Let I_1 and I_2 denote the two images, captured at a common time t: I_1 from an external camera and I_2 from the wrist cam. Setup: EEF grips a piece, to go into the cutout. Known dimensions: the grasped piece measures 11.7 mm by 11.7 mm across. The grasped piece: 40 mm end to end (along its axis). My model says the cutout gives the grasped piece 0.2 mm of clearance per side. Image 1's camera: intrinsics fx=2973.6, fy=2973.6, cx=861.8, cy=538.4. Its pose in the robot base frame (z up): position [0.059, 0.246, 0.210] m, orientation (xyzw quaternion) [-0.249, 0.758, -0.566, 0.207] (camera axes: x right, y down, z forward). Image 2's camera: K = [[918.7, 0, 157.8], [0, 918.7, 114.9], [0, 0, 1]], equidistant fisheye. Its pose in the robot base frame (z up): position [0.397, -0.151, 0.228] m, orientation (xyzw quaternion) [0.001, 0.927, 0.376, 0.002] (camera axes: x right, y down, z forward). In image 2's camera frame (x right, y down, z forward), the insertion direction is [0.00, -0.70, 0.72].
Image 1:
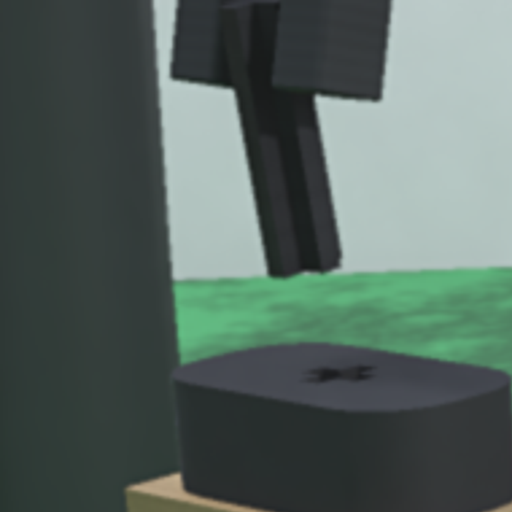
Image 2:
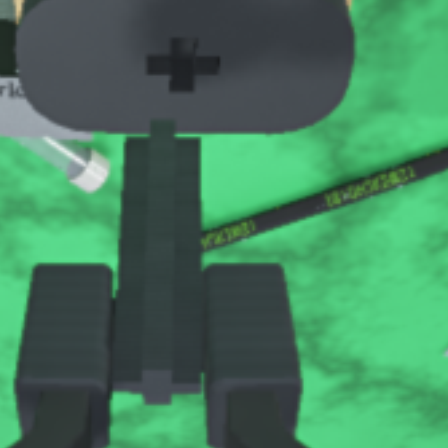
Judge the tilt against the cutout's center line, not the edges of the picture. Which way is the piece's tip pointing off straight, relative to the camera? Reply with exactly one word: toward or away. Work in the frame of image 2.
toward

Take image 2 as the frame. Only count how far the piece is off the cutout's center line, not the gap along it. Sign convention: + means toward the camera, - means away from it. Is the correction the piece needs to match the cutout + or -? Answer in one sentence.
The correction is +.

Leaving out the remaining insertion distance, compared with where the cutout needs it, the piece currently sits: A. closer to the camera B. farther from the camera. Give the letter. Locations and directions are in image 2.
B

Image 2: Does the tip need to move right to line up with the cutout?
Yes

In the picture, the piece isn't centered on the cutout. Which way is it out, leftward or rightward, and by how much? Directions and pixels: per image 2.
Leftward, 3 mm

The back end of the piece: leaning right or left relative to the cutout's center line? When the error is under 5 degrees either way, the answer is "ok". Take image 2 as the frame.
ok
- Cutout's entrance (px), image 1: (338, 374)
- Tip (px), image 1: (305, 268)
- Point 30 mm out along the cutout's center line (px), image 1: (322, 177)
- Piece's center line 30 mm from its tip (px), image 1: (270, 70)
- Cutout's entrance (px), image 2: (182, 65)
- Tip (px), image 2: (162, 143)
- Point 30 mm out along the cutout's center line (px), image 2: (186, 204)
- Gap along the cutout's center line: 16 mm
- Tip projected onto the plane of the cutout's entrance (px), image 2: (162, 73)
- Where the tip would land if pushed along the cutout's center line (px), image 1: (314, 374)
